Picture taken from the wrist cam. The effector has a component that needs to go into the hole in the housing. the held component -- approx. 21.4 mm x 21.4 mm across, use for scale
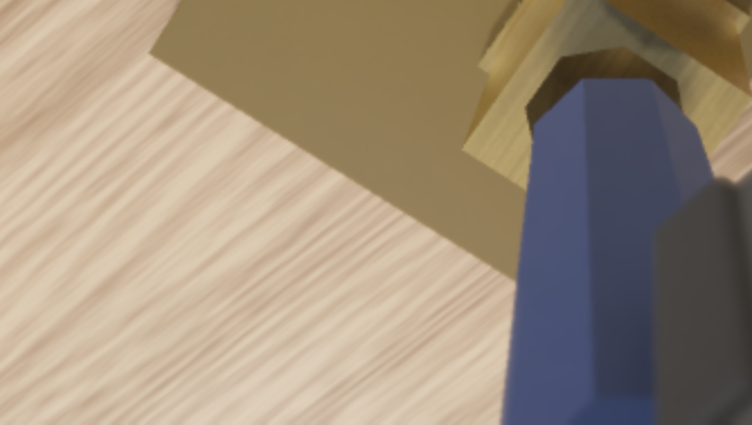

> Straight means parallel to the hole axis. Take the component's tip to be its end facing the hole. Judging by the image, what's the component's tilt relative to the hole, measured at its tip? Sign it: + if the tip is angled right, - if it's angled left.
-3°
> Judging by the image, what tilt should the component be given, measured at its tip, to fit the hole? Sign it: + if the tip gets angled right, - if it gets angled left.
3°
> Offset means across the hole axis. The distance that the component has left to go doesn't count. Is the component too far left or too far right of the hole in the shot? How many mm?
Right, 1 mm
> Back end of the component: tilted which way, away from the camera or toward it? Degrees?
Toward the camera, 6°
